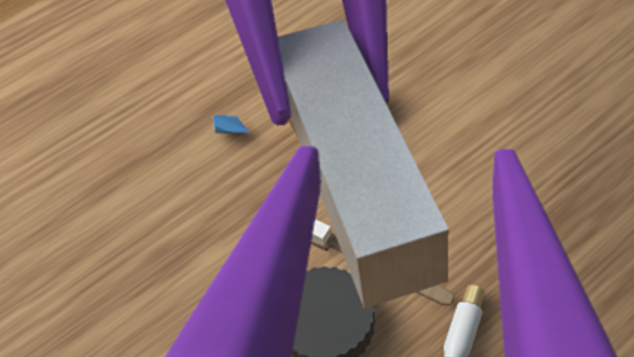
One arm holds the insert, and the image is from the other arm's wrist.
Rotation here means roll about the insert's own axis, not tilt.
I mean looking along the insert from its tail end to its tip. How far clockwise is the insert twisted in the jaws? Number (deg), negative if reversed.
13
